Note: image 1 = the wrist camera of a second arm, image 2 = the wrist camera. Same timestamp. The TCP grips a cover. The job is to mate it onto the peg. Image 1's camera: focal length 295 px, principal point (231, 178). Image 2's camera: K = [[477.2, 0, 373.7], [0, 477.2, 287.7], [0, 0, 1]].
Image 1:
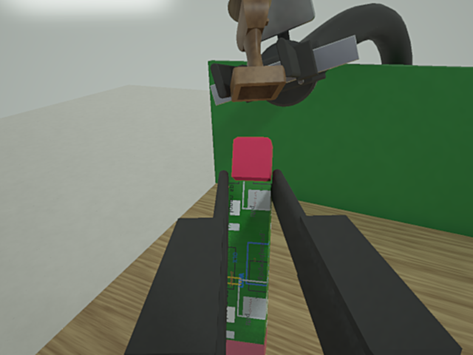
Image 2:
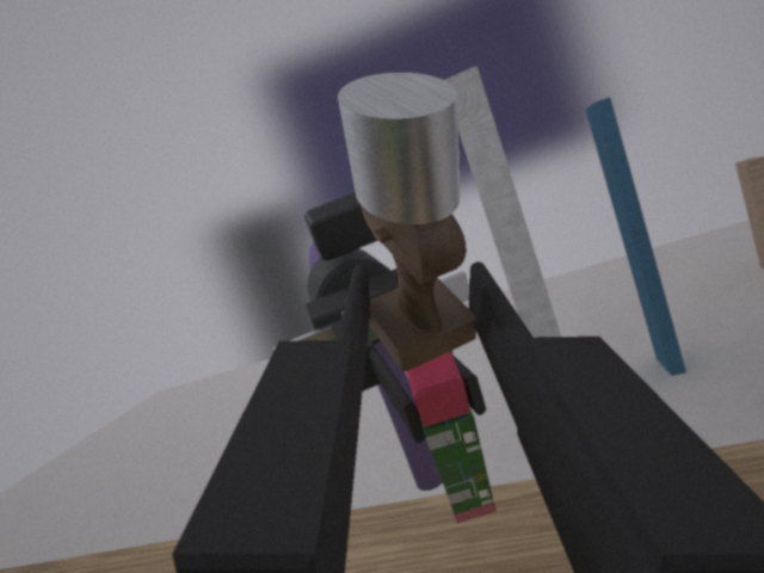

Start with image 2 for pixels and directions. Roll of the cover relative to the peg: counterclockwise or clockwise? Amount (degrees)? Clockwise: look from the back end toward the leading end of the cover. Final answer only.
Counterclockwise, 15°
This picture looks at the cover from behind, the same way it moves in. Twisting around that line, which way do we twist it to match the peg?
Clockwise.
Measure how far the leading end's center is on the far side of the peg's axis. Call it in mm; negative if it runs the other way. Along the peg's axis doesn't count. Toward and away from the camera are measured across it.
-5.8
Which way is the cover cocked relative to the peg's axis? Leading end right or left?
Left
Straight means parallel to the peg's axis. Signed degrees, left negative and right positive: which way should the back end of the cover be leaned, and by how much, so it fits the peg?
-7°
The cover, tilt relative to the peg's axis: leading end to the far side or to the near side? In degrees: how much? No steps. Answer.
Near side, 1°
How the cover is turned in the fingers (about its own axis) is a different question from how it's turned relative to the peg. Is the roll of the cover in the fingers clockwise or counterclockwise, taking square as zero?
Counterclockwise
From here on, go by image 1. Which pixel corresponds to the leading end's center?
(257, 92)
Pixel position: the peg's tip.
(254, 140)
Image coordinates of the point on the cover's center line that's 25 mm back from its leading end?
(253, 51)
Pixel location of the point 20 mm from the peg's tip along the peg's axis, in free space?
(255, 104)
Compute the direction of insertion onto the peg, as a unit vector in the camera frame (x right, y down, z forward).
[-0.05, 1.00, -0.06]
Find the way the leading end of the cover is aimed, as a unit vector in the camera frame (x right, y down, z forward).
[0.08, 0.99, -0.08]
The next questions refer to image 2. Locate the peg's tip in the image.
(431, 369)
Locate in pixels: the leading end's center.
(420, 329)
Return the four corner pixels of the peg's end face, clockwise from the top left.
(407, 360), (444, 348), (456, 378), (416, 390)
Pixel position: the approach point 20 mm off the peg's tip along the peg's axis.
(420, 335)
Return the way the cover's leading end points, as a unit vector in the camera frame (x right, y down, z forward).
[0.14, 0.76, 0.63]
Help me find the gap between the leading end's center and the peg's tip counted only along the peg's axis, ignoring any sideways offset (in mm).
28.7 mm
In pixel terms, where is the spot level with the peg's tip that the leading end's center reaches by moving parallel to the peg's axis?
(435, 380)
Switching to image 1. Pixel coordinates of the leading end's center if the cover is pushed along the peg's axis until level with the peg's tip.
(254, 142)
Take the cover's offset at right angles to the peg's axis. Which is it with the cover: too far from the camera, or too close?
Too far from the camera, 5.8 mm.
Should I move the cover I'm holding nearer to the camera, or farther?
I should move it nearer.
